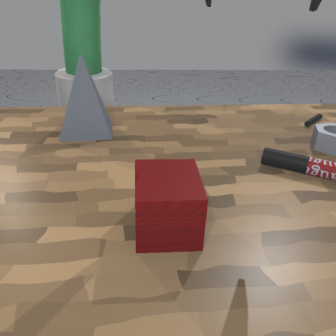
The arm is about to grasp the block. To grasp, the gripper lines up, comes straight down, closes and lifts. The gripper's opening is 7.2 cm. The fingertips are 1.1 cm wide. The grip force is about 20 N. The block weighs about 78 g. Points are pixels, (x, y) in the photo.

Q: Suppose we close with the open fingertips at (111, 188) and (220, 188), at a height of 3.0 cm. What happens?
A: It's held firmly, and lifts cleanly.
